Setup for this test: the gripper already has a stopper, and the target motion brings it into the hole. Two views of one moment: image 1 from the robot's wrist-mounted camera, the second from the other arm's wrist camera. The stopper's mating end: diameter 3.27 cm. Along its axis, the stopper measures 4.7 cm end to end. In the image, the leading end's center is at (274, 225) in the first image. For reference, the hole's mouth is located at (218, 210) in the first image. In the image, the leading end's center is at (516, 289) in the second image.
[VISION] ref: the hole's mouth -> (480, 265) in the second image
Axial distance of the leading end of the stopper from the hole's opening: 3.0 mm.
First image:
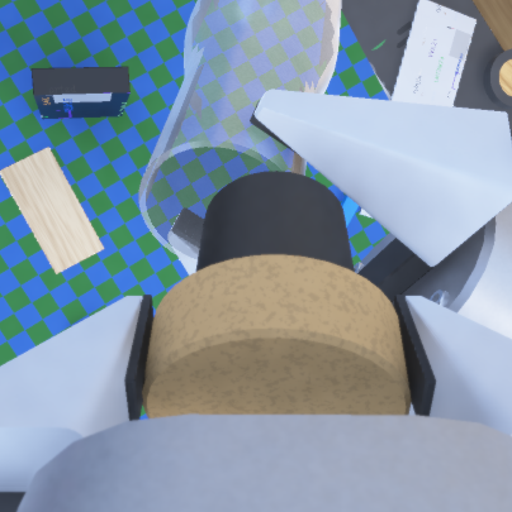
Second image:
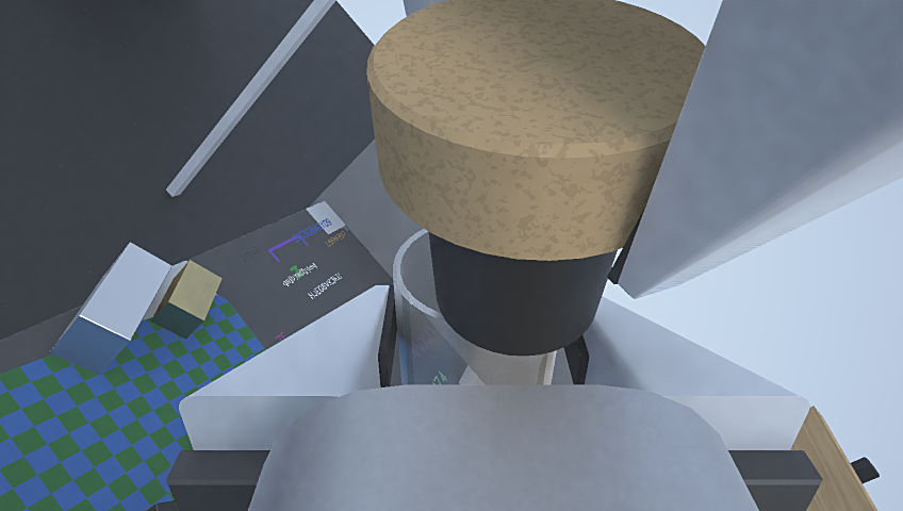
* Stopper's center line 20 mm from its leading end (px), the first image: (274, 295)
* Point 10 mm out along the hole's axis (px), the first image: (210, 239)
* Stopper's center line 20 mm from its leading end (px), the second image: (524, 208)
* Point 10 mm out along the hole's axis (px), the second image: (482, 225)
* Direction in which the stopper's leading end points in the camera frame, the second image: [0.01, 0.71, 0.71]
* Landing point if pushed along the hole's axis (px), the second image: (515, 301)
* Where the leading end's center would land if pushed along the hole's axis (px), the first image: (275, 216)
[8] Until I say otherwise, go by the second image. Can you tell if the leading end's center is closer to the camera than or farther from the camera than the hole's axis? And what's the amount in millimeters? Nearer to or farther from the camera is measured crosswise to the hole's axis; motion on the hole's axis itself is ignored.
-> 10.6 mm closer
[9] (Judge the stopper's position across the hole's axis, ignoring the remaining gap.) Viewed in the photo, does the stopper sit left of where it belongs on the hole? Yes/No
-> No
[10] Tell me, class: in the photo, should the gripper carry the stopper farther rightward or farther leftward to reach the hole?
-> It should carry it farther leftward.
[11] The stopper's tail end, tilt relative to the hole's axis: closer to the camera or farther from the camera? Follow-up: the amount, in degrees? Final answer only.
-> 7° closer
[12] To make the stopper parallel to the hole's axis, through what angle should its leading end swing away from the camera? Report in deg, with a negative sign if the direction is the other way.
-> -7
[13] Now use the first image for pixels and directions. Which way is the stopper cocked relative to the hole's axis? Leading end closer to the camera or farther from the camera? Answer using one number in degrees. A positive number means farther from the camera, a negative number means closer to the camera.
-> -3
